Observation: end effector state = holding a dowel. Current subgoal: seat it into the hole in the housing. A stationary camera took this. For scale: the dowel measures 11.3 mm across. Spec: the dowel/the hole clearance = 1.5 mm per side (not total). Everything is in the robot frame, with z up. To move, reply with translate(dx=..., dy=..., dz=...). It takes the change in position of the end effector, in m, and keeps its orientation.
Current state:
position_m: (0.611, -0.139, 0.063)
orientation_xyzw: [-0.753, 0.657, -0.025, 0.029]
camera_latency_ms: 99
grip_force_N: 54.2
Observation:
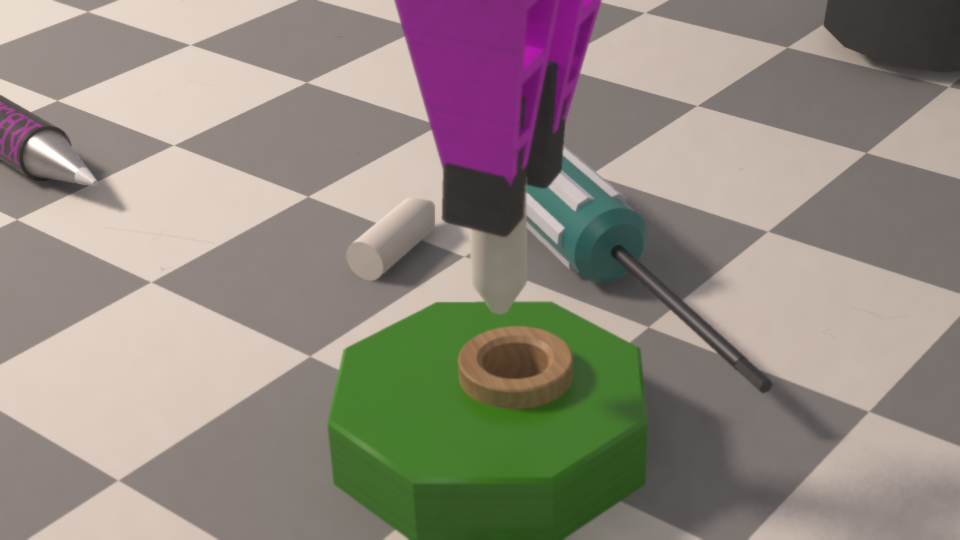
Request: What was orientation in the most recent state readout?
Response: [-0.753, 0.657, -0.025, 0.029]
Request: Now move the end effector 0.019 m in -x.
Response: translate(dx=-0.019, dy=0.000, dz=0.000)
